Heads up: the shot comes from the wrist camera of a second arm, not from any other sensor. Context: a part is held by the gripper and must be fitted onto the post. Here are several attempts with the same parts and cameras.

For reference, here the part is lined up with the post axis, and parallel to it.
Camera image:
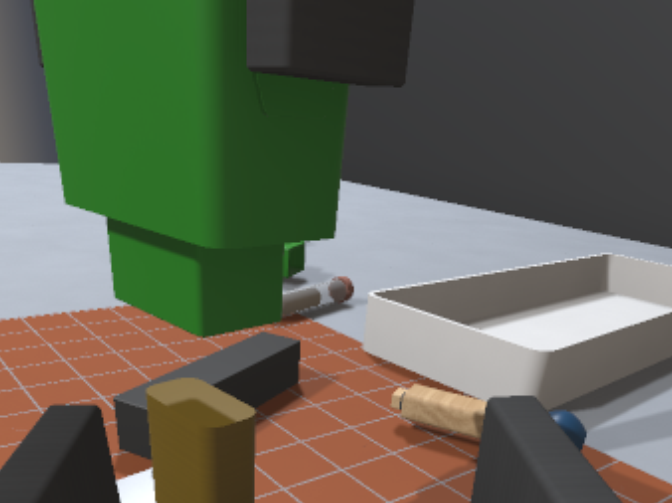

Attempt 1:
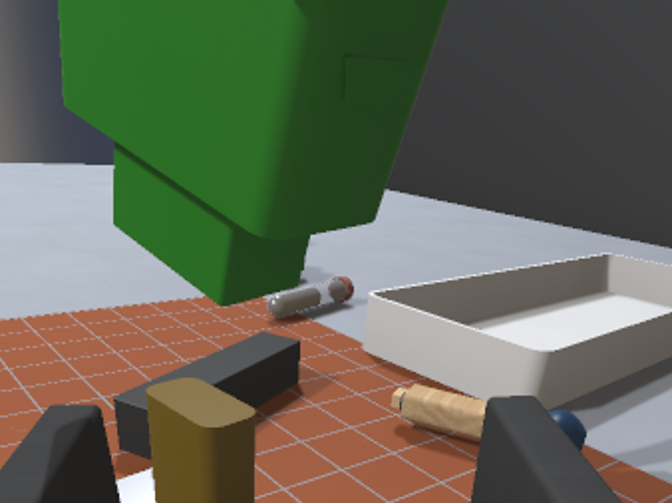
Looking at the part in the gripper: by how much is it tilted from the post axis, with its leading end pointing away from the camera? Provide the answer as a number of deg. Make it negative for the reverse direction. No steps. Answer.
14.6
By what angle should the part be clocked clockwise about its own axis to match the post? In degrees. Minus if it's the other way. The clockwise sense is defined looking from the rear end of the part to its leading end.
5.1
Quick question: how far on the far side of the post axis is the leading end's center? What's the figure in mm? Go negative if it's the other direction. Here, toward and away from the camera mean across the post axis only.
-4
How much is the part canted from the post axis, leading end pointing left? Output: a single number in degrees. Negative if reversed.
8.3

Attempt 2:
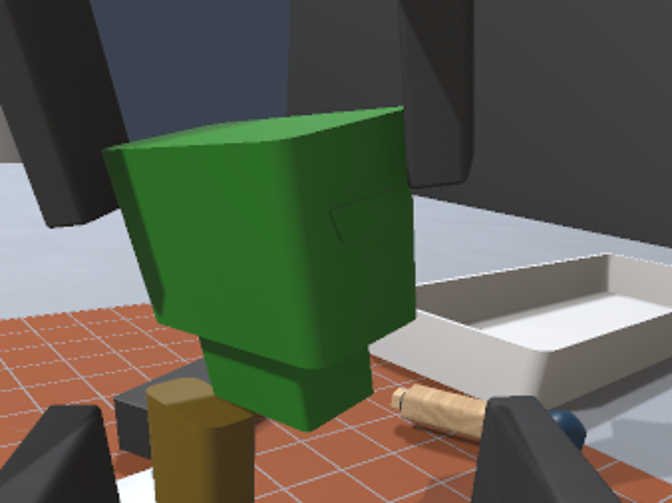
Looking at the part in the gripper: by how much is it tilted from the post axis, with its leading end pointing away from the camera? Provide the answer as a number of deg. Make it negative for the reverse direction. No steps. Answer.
2.4
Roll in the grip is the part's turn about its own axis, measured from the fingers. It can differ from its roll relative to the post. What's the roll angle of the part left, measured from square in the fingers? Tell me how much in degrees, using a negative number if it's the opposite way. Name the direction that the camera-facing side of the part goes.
31.8
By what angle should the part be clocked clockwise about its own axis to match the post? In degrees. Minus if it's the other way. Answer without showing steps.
-0.4
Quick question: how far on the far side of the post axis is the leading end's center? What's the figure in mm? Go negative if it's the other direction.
-3
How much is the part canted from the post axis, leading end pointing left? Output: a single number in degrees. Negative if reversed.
-12.3

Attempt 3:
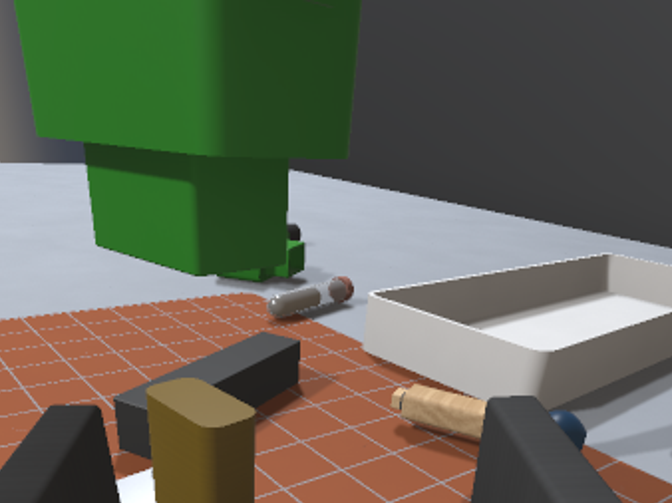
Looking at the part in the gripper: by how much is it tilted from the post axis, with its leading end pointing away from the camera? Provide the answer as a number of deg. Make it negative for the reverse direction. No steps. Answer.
-1.1
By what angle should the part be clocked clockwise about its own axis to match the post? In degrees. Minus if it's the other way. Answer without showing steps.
2.0
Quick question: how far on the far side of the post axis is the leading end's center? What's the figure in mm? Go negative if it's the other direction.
-8
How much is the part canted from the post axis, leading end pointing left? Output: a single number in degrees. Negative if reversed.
-0.4

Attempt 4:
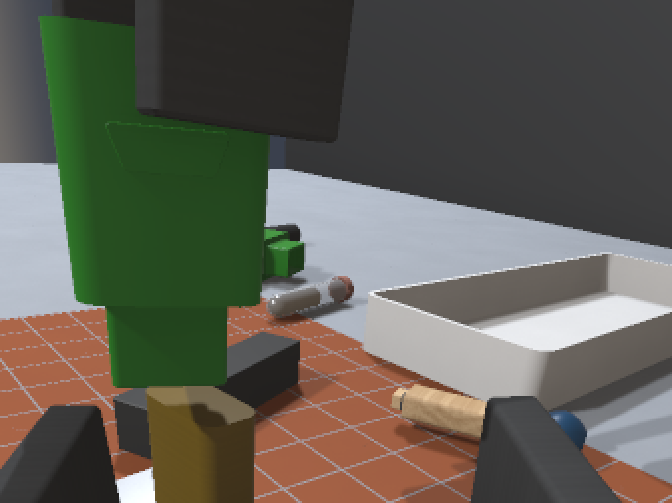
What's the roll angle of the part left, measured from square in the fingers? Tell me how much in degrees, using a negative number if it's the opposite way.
11.0
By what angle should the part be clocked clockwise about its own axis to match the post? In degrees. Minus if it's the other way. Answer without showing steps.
-27.6
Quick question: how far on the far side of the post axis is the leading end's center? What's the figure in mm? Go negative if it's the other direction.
-6
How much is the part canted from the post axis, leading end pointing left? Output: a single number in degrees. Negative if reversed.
1.5

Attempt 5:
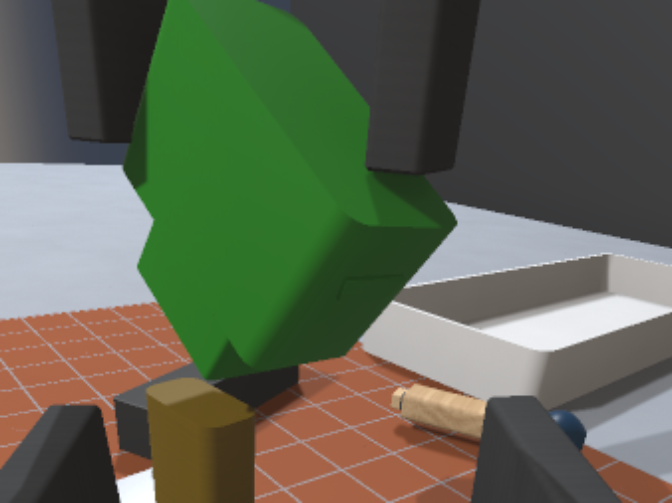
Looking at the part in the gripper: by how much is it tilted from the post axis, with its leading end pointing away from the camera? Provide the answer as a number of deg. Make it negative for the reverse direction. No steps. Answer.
26.9
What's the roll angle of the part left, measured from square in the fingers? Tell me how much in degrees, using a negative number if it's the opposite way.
25.7
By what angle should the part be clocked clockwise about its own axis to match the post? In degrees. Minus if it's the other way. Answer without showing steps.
-0.5
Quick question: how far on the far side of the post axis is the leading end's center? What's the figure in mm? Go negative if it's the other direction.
8
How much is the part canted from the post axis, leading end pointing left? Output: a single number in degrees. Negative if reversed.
21.9

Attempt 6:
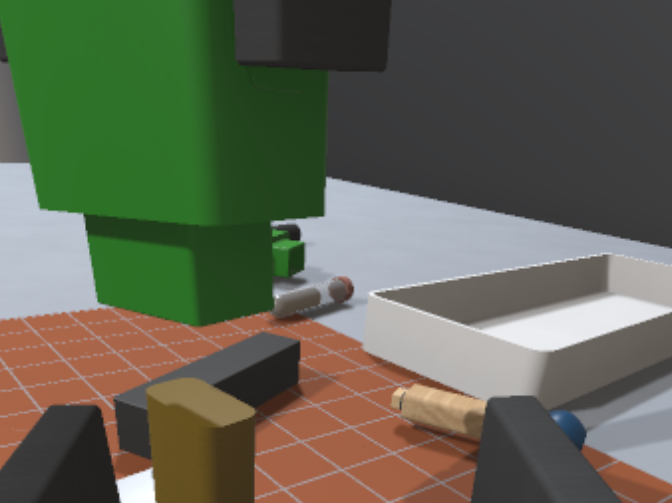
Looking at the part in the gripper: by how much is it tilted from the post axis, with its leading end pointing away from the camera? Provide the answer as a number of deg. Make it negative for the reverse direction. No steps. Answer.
-3.9
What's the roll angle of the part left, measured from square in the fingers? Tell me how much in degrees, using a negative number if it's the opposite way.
0.0
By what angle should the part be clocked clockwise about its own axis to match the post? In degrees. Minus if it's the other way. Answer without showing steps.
5.7
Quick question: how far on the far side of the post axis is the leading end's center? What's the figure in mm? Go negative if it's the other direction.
-2
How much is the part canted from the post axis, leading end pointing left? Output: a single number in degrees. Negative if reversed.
-2.8

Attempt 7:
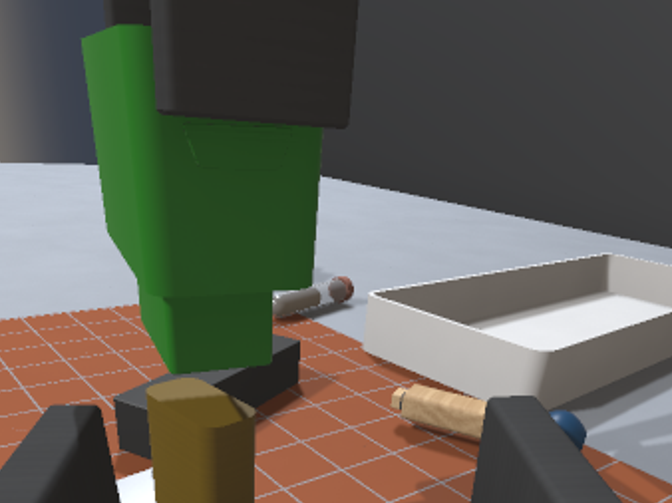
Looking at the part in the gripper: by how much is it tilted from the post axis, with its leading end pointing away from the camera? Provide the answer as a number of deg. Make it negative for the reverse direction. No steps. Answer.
1.6
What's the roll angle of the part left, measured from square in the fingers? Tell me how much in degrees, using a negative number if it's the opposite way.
-2.4
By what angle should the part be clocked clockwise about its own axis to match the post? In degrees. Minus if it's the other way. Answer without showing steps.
-20.8
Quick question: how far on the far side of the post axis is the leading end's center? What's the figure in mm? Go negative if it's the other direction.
-2
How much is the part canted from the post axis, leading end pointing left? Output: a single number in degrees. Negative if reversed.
-0.8
